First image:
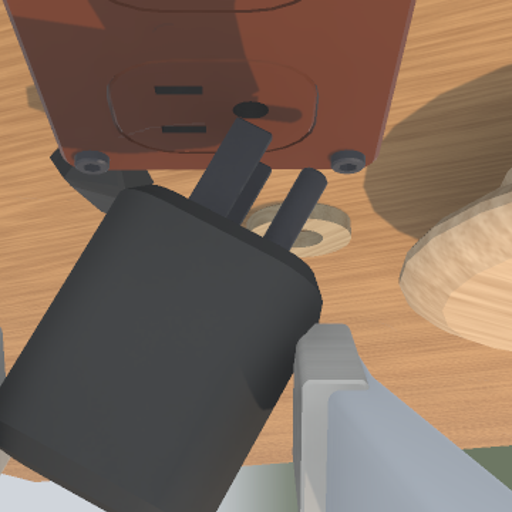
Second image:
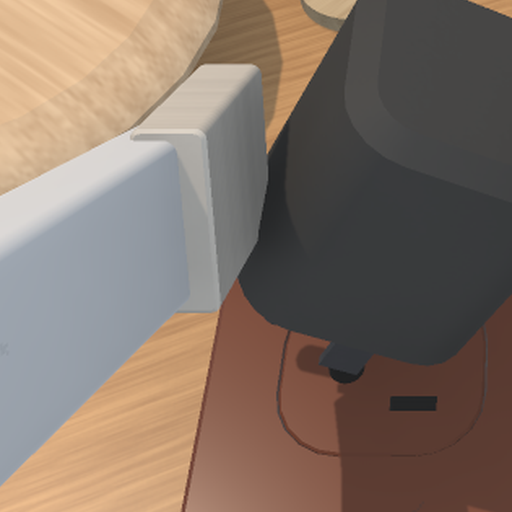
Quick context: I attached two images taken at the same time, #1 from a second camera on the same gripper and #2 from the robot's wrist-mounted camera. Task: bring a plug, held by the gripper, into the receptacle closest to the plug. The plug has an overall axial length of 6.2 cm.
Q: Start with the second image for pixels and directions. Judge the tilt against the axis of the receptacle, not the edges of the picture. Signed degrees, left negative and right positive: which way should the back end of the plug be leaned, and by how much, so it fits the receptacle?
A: -28°
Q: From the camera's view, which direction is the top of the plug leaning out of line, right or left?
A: Right
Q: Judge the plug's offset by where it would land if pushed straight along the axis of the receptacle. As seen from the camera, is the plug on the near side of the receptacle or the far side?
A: far
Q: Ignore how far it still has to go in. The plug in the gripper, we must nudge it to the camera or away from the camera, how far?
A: To the camera, 7.3 mm.
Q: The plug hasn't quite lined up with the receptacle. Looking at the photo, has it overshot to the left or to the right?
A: It has overshot to the left.
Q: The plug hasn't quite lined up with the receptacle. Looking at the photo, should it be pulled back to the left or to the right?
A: It should be pulled back to the right.
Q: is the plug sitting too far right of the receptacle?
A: no
